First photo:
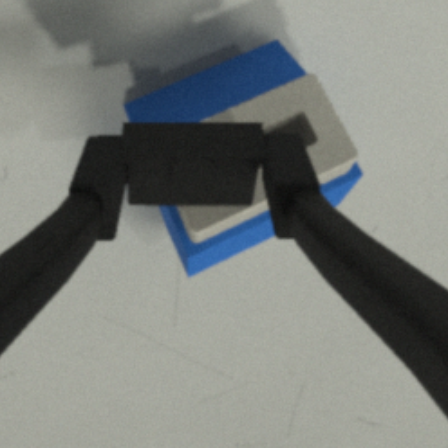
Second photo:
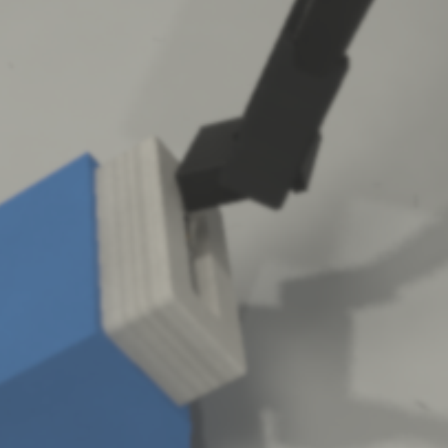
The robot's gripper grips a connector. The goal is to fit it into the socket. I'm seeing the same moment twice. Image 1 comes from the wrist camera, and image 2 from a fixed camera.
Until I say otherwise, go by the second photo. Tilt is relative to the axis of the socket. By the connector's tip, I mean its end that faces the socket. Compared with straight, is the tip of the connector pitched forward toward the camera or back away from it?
The tip is pitched forward toward the camera.
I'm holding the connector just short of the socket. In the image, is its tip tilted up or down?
Up
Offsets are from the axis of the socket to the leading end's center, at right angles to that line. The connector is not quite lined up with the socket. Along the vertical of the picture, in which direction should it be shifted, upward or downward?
Downward
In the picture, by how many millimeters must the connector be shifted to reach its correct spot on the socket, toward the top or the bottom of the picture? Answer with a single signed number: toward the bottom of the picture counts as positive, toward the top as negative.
+11 mm
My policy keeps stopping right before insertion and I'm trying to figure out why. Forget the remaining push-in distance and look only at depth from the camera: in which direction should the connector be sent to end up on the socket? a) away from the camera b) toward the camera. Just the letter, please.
b
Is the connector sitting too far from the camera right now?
Yes
